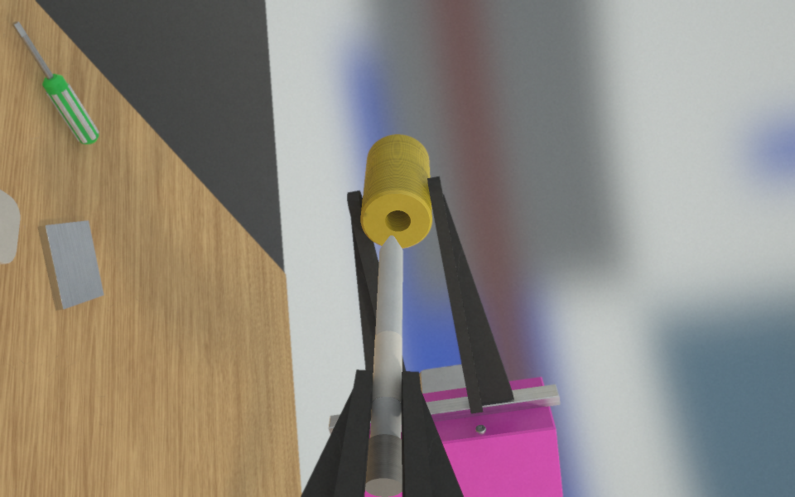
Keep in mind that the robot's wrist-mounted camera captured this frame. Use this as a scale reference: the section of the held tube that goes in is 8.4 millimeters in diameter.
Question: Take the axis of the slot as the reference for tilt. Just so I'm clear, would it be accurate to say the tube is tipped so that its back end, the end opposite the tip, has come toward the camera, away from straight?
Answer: No
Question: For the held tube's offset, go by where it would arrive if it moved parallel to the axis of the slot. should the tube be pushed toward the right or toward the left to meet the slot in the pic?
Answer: toward the right
